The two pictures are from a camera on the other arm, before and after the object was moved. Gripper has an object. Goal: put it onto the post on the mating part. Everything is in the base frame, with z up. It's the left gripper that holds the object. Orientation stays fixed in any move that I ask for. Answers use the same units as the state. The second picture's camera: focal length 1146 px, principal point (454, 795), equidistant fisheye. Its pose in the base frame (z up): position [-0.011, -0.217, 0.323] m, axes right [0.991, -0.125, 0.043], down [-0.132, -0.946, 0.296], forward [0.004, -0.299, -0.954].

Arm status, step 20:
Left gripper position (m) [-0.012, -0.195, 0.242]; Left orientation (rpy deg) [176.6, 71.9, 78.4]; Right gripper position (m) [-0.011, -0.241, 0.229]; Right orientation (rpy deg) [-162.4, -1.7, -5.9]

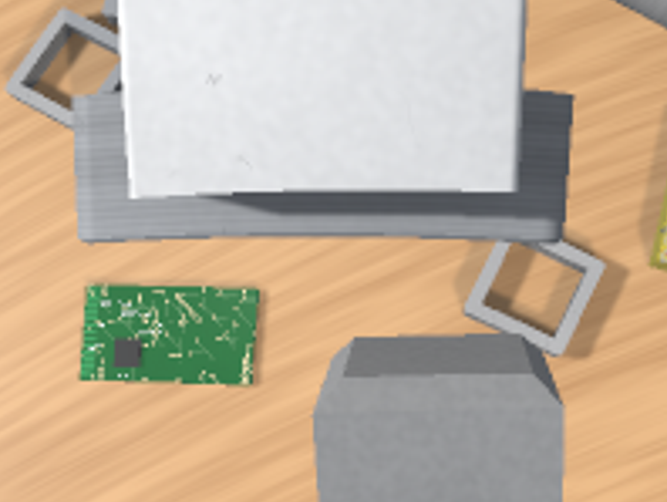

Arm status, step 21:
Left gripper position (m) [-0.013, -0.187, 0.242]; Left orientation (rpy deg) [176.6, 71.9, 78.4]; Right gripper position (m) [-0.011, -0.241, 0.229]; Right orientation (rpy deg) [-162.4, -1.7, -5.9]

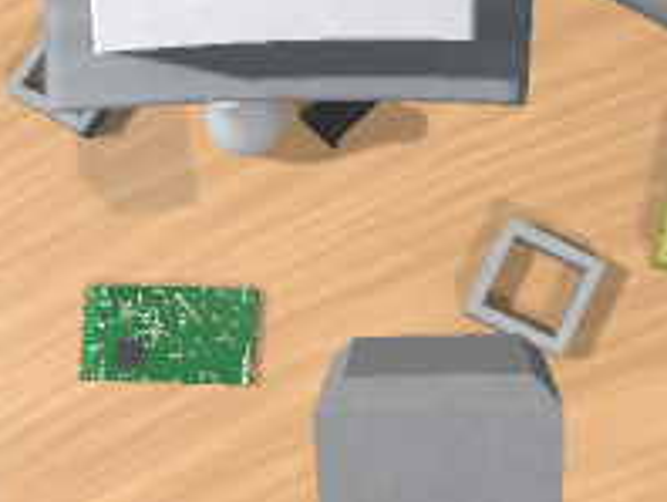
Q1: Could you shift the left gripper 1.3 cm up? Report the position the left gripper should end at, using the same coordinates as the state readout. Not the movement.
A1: [-0.013, -0.187, 0.255]
